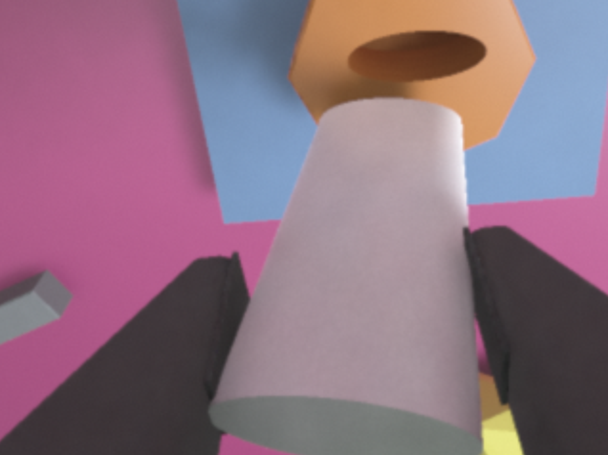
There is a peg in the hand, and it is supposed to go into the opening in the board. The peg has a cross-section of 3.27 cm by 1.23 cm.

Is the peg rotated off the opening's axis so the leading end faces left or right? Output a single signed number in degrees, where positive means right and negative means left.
+11

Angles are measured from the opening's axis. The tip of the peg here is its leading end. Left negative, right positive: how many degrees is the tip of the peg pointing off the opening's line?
11°

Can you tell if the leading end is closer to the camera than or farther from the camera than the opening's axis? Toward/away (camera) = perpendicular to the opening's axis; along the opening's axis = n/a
farther

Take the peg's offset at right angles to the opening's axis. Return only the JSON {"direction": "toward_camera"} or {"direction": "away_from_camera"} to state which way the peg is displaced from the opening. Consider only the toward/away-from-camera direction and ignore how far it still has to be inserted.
{"direction": "away_from_camera"}

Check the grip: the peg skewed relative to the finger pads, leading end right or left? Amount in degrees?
right, 11°

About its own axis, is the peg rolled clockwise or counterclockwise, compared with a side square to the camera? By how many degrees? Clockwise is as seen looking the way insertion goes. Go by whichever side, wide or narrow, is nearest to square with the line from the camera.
counterclockwise, 12°

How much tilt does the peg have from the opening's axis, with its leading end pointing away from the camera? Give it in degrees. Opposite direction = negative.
0

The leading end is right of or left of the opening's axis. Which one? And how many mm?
left, 10.1 mm

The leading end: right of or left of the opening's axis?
left
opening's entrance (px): (417,56)
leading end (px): (389,121)
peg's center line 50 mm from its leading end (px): (357,315)
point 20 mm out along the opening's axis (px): (431,96)
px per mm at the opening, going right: 4.2
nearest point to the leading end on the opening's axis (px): (422,72)
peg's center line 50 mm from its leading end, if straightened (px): (421,307)
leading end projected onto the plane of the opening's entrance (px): (385,103)
